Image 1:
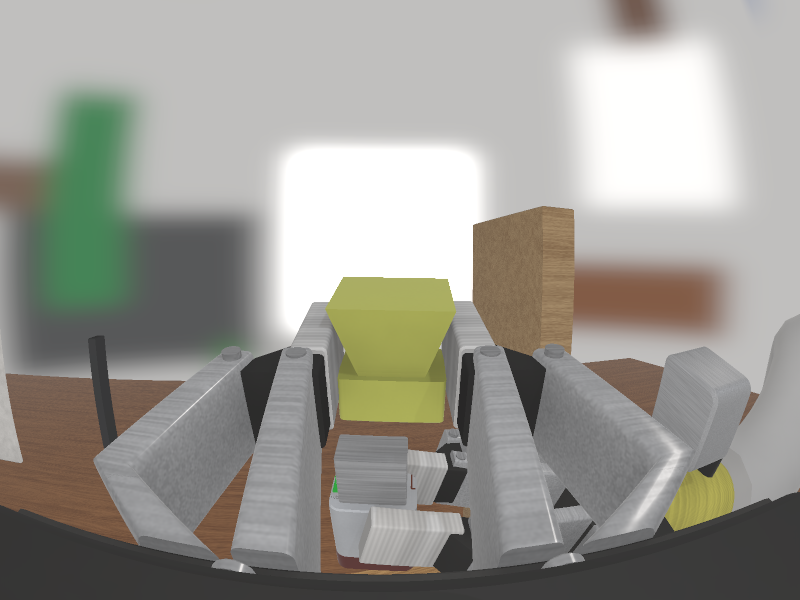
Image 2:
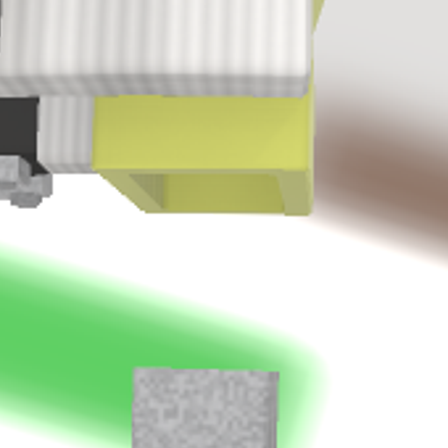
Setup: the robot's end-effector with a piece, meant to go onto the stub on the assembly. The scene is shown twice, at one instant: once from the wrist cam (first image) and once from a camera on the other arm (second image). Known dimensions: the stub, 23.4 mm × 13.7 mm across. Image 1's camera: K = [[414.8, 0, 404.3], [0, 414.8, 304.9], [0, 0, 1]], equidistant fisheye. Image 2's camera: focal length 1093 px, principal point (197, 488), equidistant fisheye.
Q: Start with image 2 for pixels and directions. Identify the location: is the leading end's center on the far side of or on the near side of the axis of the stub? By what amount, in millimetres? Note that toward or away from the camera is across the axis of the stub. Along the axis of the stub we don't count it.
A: near side, 7 mm

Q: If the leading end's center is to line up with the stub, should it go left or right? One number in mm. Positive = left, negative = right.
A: 0

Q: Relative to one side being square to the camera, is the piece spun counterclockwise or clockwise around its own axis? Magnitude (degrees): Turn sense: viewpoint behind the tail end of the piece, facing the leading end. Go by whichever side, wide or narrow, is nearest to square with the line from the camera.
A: clockwise, 6°

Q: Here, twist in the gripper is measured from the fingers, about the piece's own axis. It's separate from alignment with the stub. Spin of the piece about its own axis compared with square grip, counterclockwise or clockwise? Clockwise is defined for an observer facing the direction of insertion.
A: clockwise

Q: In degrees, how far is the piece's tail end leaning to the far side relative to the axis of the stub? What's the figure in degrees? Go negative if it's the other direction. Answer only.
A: 0
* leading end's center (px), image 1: (392, 403)
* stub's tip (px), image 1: (371, 448)
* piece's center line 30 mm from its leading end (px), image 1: (392, 311)
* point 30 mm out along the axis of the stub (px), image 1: (368, 369)
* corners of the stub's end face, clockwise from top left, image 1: (339, 434), (408, 436), (407, 463), (333, 460)
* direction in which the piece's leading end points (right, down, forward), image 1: [-0.01, 0.94, 0.35]
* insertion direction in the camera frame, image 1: [-0.01, 0.94, 0.35]
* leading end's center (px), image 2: (213, 194)
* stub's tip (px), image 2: (212, 369)
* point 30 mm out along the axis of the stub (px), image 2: (219, 101)
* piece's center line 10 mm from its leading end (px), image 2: (216, 101)
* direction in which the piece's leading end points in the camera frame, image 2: [-0.03, 0.99, 0.11]
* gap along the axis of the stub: 18 mm
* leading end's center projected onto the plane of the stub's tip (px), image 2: (208, 369)
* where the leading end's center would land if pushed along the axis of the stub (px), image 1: (393, 448)
